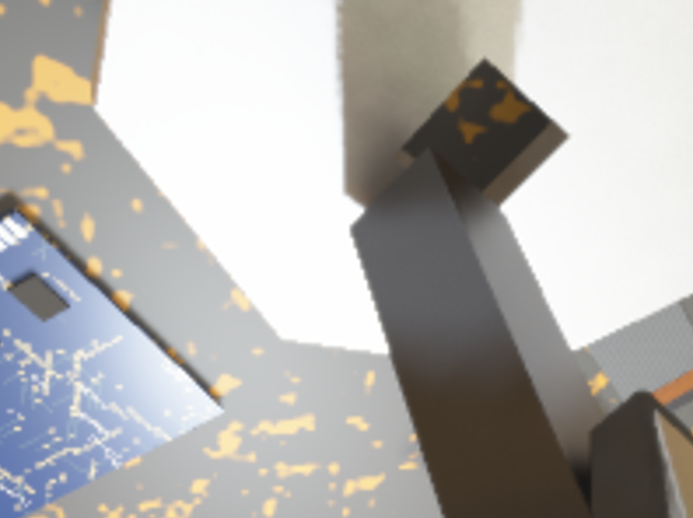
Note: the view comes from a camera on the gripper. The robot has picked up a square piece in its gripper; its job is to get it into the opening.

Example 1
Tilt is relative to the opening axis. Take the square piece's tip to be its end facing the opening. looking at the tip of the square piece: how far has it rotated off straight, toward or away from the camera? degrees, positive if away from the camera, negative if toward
+2°

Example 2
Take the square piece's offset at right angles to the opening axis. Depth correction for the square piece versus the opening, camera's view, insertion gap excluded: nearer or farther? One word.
nearer

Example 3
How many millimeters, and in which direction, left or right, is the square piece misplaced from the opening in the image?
12 mm, left

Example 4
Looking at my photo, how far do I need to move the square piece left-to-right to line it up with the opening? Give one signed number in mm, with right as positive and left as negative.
+12 mm
